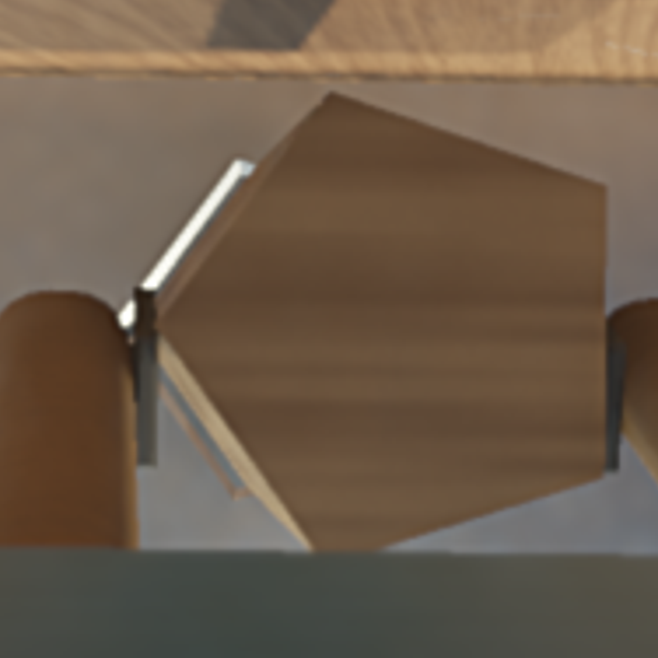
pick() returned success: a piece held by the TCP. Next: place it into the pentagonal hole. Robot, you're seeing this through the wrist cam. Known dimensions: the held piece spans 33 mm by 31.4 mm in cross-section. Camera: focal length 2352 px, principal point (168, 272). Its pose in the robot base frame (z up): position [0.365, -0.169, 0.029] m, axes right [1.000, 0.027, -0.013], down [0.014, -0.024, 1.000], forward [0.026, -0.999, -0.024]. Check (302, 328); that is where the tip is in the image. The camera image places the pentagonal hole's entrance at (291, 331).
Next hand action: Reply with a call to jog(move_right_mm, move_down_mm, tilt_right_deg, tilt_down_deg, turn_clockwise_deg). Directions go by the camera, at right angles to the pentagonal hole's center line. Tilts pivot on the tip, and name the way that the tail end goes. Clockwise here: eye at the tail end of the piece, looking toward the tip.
jog(0.3, 0.2, 0, 0, 0)

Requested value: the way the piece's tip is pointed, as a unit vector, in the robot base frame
[-0.01, -1.00, 0.00]

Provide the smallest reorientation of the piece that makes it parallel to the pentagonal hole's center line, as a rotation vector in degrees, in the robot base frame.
[0, 0, 0]

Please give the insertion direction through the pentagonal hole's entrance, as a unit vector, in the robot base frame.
[0.00, -1.00, 0.00]
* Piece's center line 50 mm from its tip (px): (357, 328)
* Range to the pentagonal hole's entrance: 26.1 cm
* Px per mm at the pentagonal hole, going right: 9.0
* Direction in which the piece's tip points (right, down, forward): [-0.03, 0.02, 1.00]
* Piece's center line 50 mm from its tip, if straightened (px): (353, 328)
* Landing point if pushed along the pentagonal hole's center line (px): (288, 328)
